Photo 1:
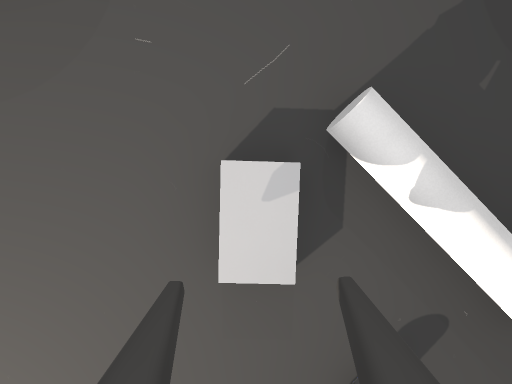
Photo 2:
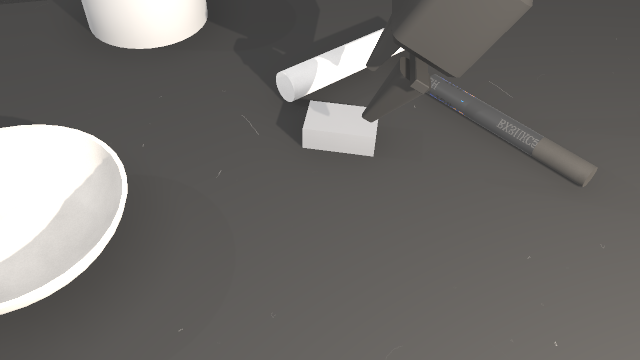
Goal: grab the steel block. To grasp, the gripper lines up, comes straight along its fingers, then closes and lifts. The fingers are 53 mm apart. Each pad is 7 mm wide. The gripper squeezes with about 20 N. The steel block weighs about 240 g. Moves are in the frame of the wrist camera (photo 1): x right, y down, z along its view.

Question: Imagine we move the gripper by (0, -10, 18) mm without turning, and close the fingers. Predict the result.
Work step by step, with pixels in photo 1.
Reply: Open fingertips: (191, 249) and (325, 246)
Their height above the table: 25 mm
Way in: clear.
Between the pads: nothing. They close 6 mm short of it.
Answer: The fingers miss it, and close on air.

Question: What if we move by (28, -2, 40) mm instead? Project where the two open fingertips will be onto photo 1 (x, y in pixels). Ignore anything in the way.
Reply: (262, 258) and (376, 255)

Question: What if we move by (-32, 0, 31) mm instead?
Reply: (125, 266) and (247, 263)

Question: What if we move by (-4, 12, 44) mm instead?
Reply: (195, 285) and (307, 282)

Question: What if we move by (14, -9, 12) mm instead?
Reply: (226, 253) and (364, 250)
